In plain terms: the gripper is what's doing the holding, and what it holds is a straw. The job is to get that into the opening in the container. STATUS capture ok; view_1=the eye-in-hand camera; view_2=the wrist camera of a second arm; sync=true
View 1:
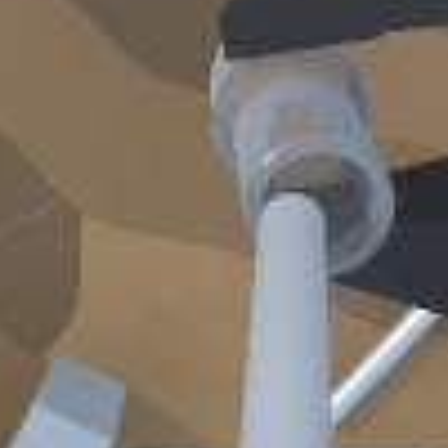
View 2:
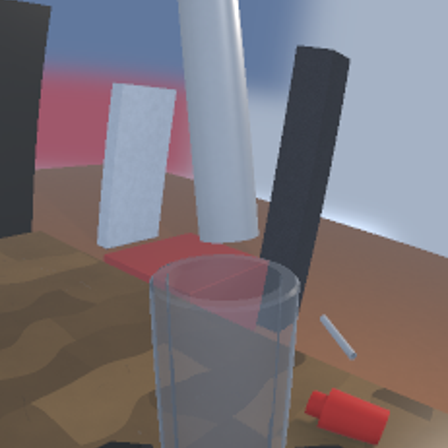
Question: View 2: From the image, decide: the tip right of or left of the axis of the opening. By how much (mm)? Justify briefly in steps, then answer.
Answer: Tip at (229,236), opening at (224,277)
Gap along the axis ≈ 4.0 mm
Pushed straight in, it lands at (228,266)
Its miss has a component of 4.4 px right
Scale that way ≈ 8.11 px/mm
Offset = 4.4 / 8.11 = 0.5 mm
Answer: right, 0.5 mm
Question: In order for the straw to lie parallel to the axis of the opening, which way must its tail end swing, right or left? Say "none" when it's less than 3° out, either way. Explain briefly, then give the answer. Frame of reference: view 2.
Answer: Tip at (229,236)
20 mm back along its center line: (214,75)
If it were straight, that would be at (229,72)
The difference has a component of 14.9 px left
At about 8.42 px/mm, that's 14.9 / 8.42 = 1.8 mm
Its tail end leans asin(1.8 / 20) = 5° that way, so its tip points right
Answer: right
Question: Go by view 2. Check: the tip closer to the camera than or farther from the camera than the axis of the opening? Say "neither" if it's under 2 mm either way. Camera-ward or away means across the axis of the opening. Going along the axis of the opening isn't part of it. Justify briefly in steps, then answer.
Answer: View 2: tip at (229,236), opening at (224,277)
View 1: tip at (291,222), opening at (319,209)
Let g be the gap along the axis, d the offset away from view 2's camera, and s the offset to the right in view 2
s ≈ 0.5 mm
In view 2 it looks 5.0 mm out along the axis: 0.93 g + 0.36 d = 5.0
In view 1 it looks -3.5 mm across the axis (right is positive): -0.99 d + 0.12 s = -3.5
Solving: g = 4.0 mm, d = 3.6 mm
Answer: farther
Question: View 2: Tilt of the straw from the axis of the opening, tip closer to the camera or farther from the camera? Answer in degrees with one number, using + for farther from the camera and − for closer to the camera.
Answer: -6
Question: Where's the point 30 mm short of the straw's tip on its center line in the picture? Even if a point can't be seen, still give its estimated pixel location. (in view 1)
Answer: (288,370)
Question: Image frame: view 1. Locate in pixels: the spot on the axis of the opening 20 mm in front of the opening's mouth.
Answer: (339,276)
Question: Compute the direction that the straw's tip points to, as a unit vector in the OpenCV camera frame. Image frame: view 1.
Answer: [0.03, -0.25, 0.97]
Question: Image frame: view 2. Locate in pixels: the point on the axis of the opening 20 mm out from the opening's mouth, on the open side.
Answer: (224,106)
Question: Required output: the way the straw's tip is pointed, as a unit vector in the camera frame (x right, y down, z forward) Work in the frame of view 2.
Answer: [0.09, 0.97, 0.21]
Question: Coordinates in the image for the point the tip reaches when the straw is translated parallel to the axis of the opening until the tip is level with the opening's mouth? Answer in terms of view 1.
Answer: (289,210)
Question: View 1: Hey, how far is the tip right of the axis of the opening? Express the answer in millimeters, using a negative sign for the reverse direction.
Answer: -3.5
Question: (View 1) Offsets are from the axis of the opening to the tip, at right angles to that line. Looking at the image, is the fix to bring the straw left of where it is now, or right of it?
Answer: The fix is to bring it right.
